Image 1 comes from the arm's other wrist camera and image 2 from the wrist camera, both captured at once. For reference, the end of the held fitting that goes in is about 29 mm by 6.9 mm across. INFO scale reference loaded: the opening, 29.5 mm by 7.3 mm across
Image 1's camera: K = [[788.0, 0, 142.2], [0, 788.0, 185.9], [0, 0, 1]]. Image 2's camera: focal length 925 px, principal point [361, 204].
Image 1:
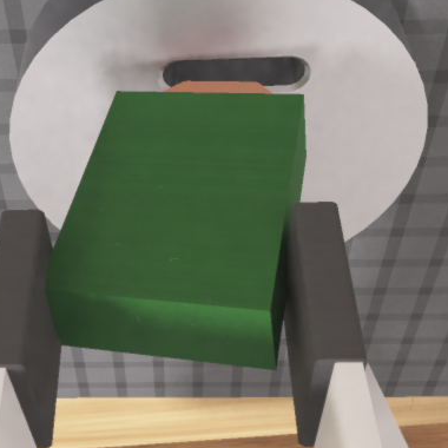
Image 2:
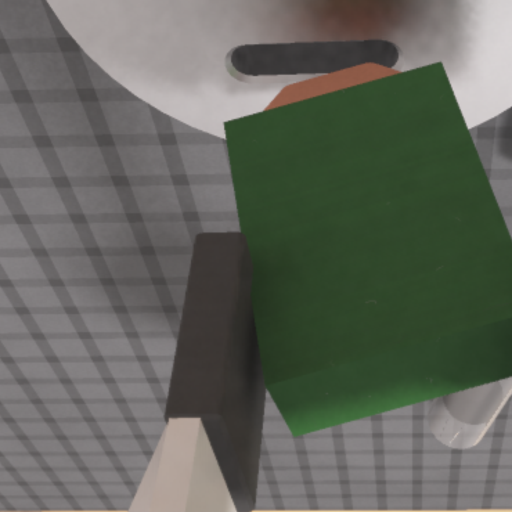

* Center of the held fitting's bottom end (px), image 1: [220, 89]
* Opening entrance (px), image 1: [233, 76]
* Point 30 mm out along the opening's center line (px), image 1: [244, 179]
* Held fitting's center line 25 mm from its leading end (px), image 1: [197, 177]
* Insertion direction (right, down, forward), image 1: [0.02, -0.72, 0.69]
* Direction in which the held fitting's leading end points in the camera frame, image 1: [0.23, -0.72, 0.66]
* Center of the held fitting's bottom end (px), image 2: [330, 82]
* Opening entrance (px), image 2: [314, 62]
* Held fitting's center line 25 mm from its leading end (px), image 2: [359, 190]
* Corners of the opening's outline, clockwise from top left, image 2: [228, 49], [396, 43], [398, 74], [235, 80]
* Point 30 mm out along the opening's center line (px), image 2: [305, 196]
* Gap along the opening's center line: 0.0047 m
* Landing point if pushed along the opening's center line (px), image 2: [331, 63]
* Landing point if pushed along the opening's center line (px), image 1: [219, 75]
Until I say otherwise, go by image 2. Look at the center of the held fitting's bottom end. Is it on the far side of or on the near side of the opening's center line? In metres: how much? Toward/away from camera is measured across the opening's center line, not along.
Far side, 0.0001 m
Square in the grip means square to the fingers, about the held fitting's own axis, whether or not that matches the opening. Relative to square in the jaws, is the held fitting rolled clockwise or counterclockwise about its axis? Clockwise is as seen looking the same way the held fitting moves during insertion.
Counterclockwise
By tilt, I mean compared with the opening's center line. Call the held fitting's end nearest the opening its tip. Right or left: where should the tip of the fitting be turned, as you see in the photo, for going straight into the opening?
right
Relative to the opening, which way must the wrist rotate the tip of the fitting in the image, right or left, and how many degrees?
Right, 12 degrees
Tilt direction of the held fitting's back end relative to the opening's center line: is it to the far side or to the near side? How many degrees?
Near side, 2°
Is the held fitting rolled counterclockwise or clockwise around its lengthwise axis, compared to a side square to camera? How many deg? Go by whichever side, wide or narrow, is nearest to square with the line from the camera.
0°
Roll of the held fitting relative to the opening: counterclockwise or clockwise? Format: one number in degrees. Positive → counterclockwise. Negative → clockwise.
7
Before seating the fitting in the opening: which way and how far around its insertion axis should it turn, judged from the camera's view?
clockwise 7°
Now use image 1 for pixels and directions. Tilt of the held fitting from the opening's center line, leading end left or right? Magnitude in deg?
Right, 13°
